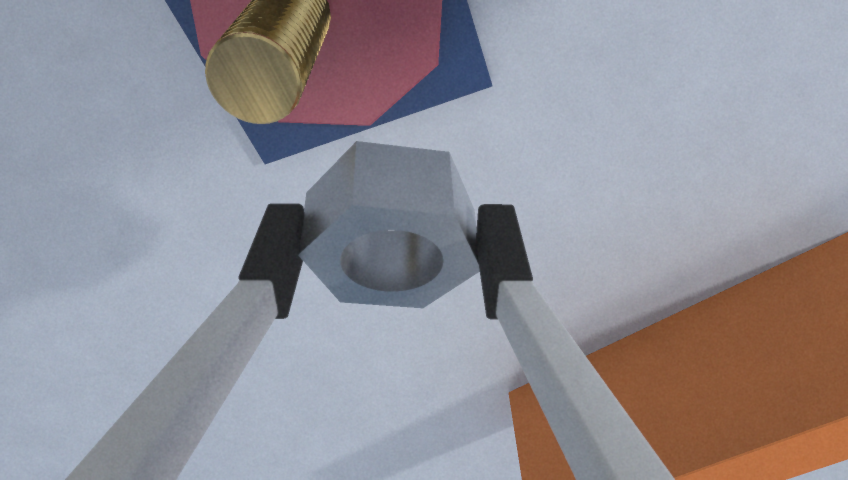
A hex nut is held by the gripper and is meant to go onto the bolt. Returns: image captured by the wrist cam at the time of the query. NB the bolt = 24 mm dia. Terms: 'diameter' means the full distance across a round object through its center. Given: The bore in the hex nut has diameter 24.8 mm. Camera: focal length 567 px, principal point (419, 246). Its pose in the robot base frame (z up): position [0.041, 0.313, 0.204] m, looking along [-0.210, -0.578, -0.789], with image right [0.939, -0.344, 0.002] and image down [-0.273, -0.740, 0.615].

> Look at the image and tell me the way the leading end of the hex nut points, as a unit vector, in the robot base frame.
[0.06, 0.24, -0.97]

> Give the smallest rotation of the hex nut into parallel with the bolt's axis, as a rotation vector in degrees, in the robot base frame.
[-14, 4, 0]

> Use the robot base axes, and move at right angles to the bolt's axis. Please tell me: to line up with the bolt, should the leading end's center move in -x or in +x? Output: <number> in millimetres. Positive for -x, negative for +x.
21.8

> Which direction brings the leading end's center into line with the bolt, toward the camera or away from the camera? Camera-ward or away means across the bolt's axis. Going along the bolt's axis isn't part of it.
toward

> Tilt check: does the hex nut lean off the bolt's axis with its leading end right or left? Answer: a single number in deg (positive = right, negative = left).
-6

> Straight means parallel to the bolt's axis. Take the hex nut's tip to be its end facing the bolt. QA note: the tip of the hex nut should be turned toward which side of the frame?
Right

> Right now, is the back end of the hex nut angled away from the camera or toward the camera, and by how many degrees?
Away from the camera, 13 degrees

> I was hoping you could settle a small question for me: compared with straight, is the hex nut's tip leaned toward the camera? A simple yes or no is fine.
Yes

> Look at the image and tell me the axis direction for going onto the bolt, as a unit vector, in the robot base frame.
[0.00, 0.00, -1.00]

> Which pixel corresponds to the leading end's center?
(392, 200)

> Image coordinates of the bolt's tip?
(252, 81)

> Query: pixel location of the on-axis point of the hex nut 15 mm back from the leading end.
(392, 245)

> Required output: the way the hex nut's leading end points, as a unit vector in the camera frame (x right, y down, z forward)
[-0.03, -0.79, 0.62]

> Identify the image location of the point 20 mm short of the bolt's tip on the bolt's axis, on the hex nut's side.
(231, 117)

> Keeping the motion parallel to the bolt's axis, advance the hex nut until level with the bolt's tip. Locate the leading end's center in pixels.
(393, 181)

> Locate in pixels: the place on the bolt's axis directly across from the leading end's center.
(243, 97)
